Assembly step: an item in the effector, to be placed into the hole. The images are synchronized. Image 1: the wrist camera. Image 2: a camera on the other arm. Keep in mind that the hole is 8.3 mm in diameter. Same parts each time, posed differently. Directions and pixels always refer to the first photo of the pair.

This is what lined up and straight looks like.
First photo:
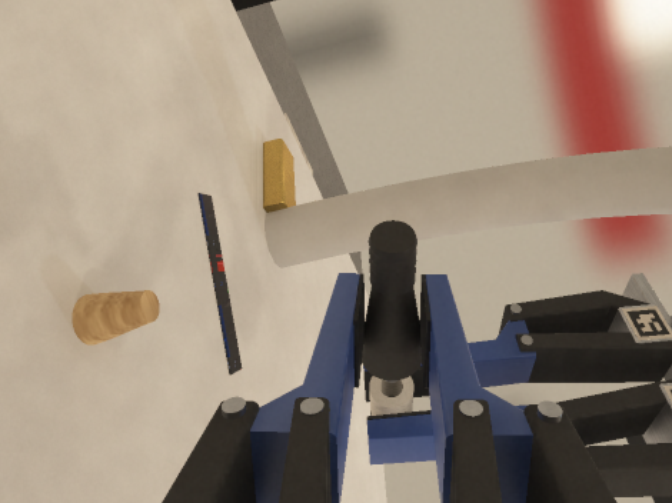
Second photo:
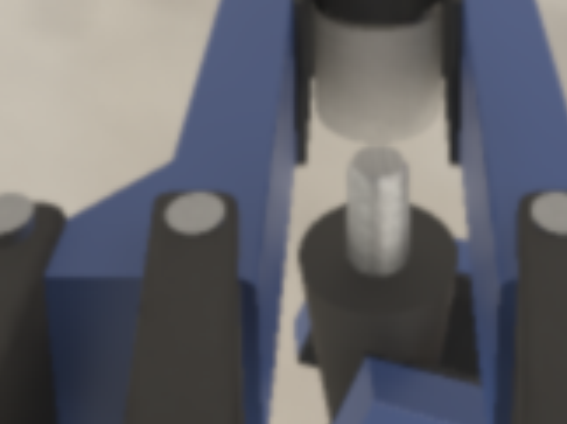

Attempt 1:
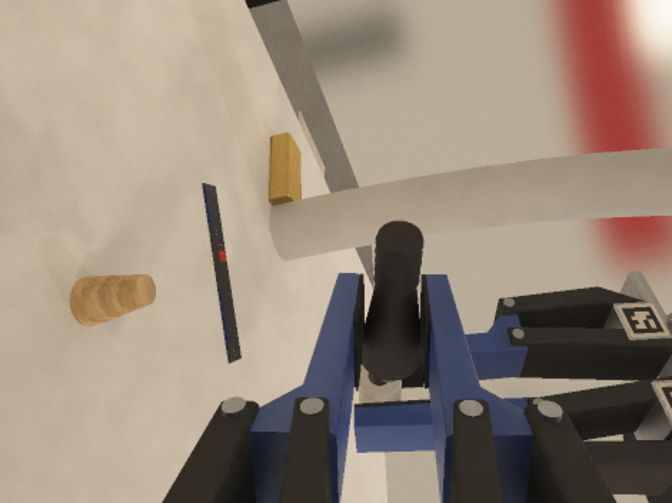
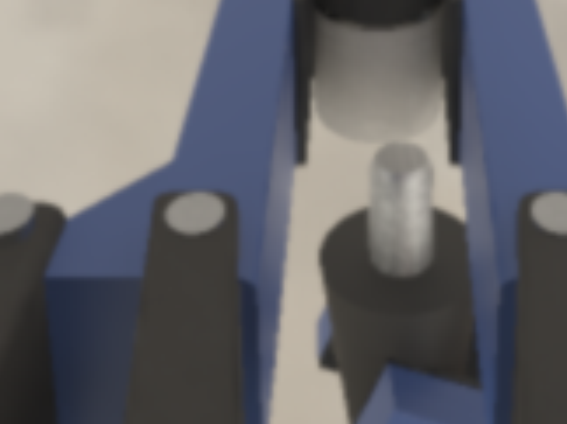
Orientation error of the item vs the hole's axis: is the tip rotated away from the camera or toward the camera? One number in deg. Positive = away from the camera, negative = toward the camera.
0
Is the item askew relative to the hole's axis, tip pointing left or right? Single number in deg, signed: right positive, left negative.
-2

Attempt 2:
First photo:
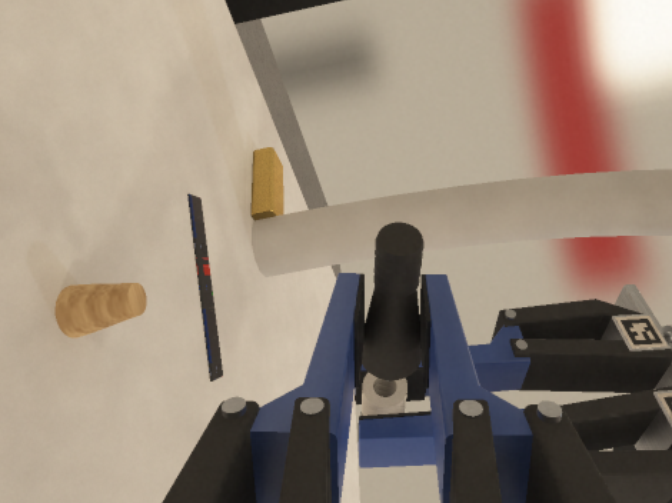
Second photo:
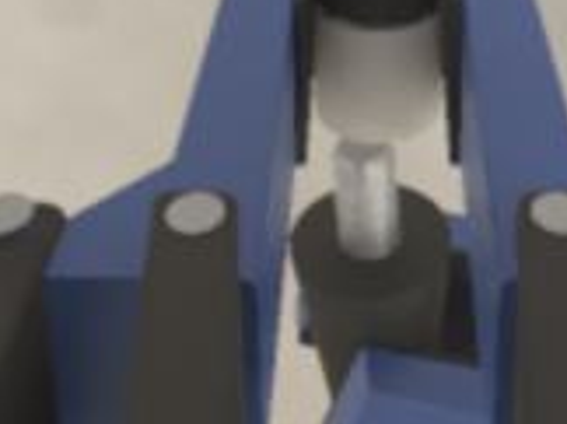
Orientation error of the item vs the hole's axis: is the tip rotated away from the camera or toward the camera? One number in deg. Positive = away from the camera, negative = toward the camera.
4
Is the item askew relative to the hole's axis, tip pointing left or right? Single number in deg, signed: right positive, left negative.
0

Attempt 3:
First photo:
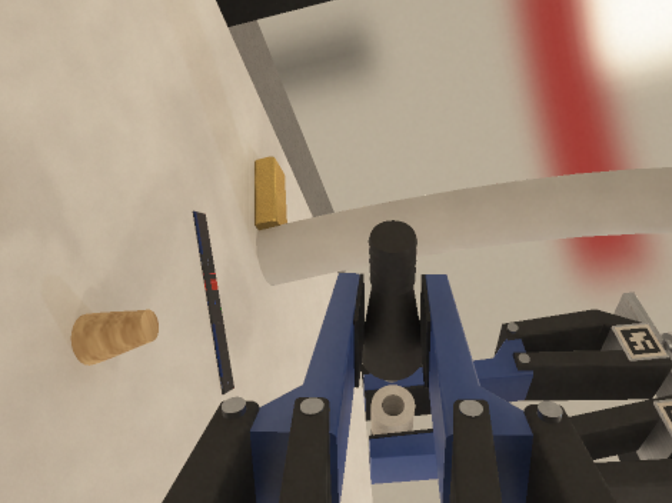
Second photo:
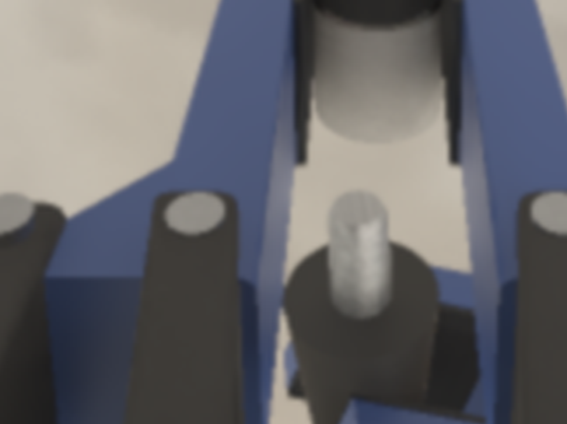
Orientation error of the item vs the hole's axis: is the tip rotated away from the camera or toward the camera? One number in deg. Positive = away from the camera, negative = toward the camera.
2
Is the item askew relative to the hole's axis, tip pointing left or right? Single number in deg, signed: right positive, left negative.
1
